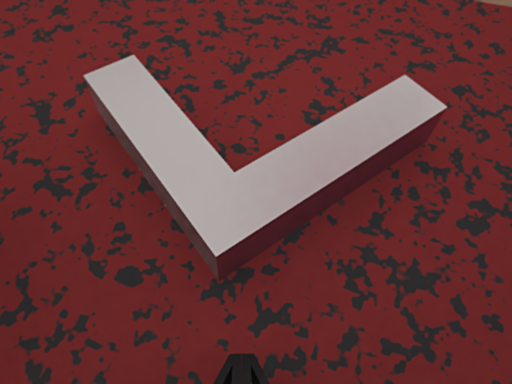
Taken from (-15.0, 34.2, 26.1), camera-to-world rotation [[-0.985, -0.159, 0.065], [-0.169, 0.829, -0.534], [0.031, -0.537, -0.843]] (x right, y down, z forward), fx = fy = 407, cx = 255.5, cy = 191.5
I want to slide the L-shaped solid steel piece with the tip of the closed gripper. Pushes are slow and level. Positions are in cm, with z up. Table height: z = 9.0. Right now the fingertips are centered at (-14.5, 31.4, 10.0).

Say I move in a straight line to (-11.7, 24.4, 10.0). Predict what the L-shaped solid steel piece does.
It slides, and turns clockwise by about 15° (seen from above).

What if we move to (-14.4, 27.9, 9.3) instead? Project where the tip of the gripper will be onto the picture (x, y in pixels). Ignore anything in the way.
(253, 279)
